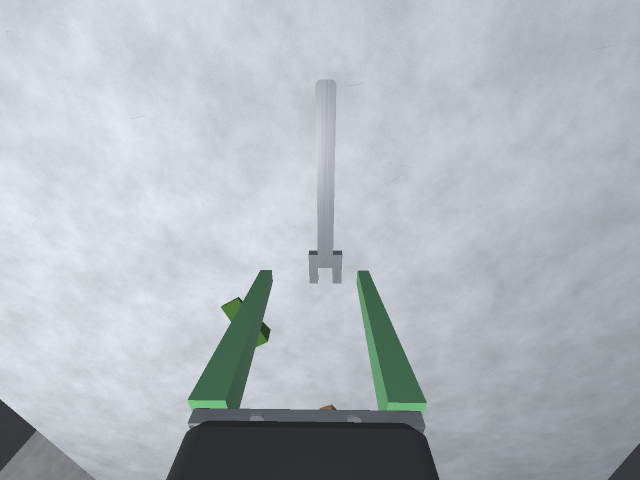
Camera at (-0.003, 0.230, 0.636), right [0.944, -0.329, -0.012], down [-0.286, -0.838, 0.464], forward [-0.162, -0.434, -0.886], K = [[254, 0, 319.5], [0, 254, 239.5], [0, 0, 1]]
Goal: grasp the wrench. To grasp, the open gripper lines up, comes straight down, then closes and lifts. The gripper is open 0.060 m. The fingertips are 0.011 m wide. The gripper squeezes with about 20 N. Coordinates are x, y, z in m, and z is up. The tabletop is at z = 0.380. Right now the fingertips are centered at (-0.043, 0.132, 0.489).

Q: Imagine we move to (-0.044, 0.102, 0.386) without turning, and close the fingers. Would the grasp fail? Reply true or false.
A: false

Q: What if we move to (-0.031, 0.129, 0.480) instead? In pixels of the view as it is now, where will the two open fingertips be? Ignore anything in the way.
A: (290, 268) and (372, 268)

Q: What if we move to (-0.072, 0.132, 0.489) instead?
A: (236, 285) and (318, 286)

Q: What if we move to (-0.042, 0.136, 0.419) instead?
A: (284, 228) and (347, 229)

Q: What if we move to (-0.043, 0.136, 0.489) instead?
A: (269, 270) and (355, 271)

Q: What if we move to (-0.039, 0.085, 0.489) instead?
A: (301, 321) and (377, 321)

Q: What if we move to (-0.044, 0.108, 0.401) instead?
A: (295, 245) and (352, 245)

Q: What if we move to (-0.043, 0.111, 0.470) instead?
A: (286, 282) and (361, 283)

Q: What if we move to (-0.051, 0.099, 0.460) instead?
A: (285, 288) and (354, 288)
